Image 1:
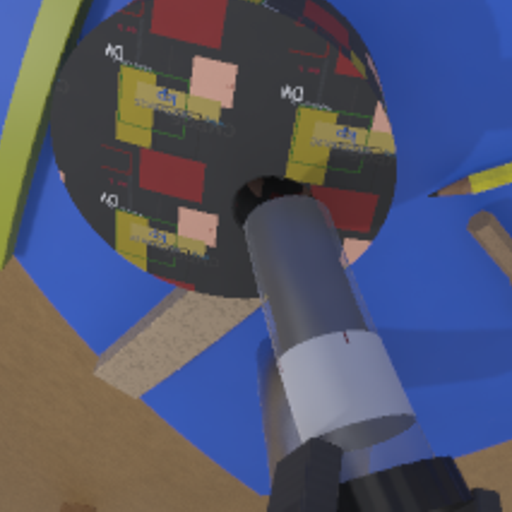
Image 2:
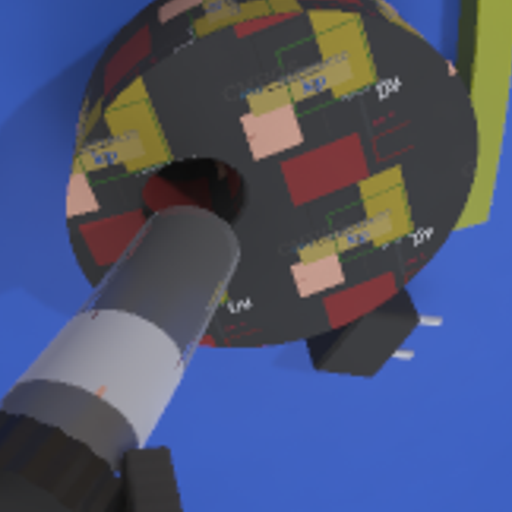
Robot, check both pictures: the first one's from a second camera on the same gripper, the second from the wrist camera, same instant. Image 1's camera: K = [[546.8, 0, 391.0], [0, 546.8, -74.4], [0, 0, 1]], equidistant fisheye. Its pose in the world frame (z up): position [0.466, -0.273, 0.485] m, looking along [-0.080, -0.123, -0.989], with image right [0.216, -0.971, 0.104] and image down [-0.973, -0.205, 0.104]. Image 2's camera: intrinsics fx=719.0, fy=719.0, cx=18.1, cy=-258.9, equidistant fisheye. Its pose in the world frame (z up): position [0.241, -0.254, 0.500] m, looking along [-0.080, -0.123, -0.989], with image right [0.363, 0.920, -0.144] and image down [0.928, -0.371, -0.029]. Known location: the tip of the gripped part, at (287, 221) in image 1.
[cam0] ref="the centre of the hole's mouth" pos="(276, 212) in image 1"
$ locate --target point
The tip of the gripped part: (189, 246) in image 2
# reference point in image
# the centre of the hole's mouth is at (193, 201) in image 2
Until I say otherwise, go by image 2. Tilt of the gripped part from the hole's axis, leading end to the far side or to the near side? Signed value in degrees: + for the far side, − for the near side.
8
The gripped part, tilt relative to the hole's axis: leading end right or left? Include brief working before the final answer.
Leading end at (189, 246)
50 mm back along its center line: (113, 365)
If it were straight, that would be at (202, 387)
The difference has a component of 86.3 px left
At about 5.18 px/mm, that's 86.3 / 5.18 = 16.7 mm
Its back end leans asin(16.7 / 50) = 20° that way, so its leading end points right
Answer: Right
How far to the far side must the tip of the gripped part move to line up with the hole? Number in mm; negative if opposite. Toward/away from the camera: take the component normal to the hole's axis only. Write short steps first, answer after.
Image 2: leading end at (189, 246), hole at (193, 201)
Image 1: leading end at (287, 221), hole at (276, 212)
Let g be the gap along the axis, d the offset away from image 2's camera, and s the offset to the right in image 2
s ≈ -2.2 mm
In image 2 it looks 11.9 mm out along the axis: 0.58 g + 0.82 d + 0.01 s = 11.9
In image 1 it looks 2.3 mm out along the axis: 0.59 g - 0.79 d - 0.17 s = 2.3
Solving: g = 11.7 mm, d = 6.3 mm
Answer: -6.3
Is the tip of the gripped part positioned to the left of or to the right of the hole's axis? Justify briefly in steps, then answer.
Leading end at (189, 246), hole at (193, 201)
Gap along the axis ≈ 11.6 mm
Pushed straight in, it lands at (186, 220)
Its miss has a component of 8.6 px left
Scale that way ≈ 3.82 px/mm
Offset = 8.6 / 3.82 = 2.3 mm
Answer: Left
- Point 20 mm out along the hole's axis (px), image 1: (270, 250)
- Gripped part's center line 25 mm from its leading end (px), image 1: (307, 287)
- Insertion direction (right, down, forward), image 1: [-0.10, -0.10, 0.99]
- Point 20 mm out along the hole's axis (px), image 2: (198, 246)
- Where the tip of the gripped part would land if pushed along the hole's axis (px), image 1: (289, 200)
